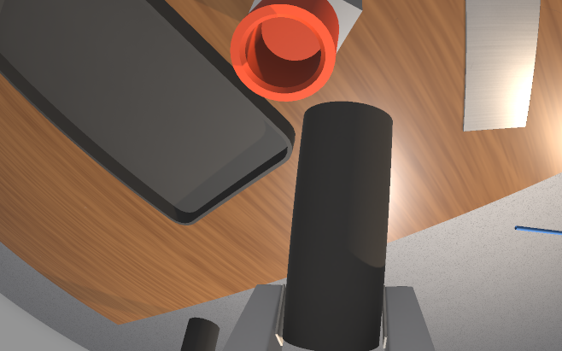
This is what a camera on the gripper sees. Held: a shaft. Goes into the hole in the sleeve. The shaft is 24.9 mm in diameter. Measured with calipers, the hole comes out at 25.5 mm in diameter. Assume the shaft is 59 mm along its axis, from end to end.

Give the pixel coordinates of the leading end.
(348,120)
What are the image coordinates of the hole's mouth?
(281,55)
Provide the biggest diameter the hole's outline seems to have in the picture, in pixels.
77 px
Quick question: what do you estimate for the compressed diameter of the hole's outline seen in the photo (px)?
70 px
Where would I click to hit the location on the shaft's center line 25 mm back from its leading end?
(341,209)
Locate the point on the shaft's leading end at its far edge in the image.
(337,134)
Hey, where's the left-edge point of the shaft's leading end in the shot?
(304,114)
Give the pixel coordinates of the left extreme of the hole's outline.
(244,48)
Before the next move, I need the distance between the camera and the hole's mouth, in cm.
11.8 cm
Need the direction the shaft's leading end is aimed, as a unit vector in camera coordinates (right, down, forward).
[0.08, -0.97, 0.22]
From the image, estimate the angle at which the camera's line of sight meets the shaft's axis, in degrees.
67°
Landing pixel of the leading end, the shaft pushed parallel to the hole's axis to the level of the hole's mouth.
(349,82)
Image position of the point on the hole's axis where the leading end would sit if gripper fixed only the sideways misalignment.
(265,88)
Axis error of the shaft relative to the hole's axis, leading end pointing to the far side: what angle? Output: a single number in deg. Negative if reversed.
-34
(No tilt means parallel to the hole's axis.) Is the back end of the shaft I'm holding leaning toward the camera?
No.
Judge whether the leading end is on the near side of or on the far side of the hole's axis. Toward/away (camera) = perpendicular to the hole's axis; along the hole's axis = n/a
far side
